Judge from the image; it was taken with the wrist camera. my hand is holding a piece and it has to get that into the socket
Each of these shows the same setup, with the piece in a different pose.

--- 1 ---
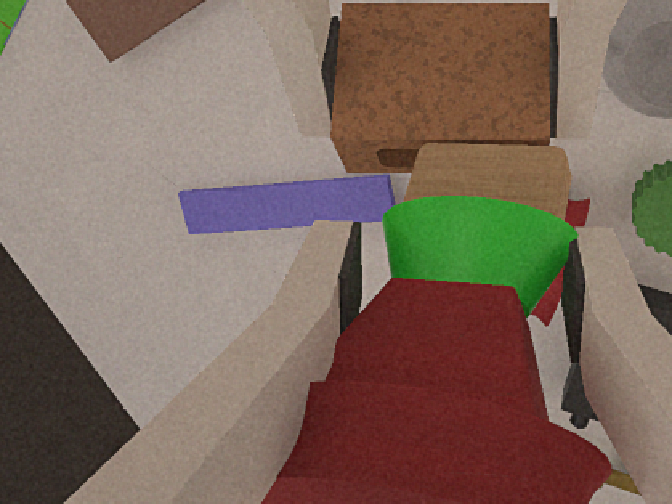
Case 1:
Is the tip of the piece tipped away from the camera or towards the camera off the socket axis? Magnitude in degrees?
15.2° away

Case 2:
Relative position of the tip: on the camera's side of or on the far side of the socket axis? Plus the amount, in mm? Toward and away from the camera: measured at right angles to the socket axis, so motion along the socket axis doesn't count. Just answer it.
8.7 mm to the camera's side

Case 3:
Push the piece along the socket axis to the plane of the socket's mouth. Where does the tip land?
x=495, y=143

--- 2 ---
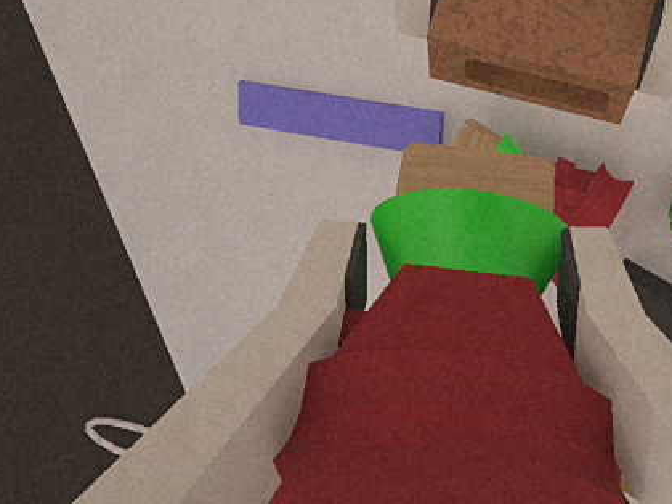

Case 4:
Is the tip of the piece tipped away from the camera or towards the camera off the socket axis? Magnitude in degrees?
25.2° away

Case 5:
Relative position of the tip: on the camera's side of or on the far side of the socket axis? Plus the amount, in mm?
3.3 mm to the camera's side

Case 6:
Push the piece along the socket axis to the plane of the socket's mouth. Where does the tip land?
x=504, y=70

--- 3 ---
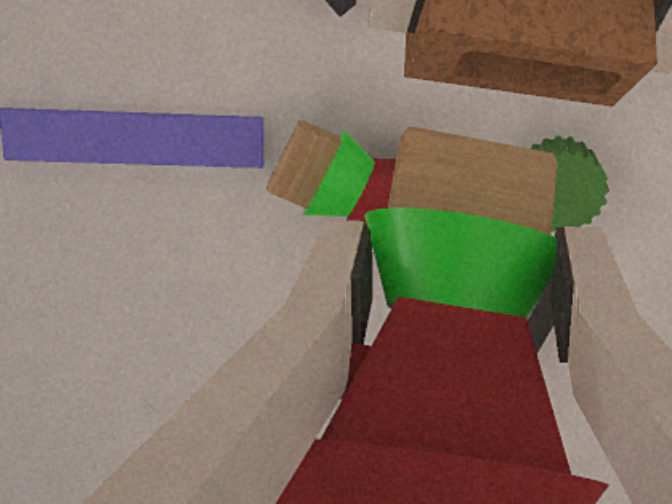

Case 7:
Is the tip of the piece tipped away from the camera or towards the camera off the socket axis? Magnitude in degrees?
0.7° away

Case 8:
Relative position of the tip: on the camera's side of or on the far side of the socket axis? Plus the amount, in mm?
7.5 mm to the far side

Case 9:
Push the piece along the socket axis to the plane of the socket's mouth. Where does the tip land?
x=479, y=91

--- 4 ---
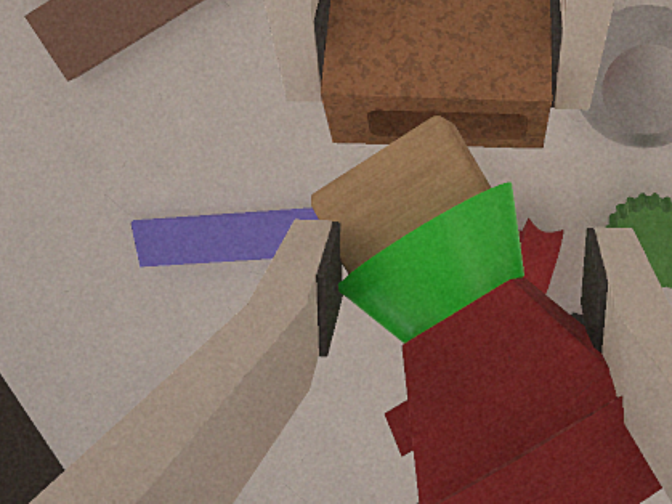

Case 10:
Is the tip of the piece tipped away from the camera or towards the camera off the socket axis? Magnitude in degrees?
9.6° towards

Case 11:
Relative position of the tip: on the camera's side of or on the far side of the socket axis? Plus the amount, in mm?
3.6 mm to the camera's side

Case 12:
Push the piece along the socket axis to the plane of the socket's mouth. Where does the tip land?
x=383, y=112
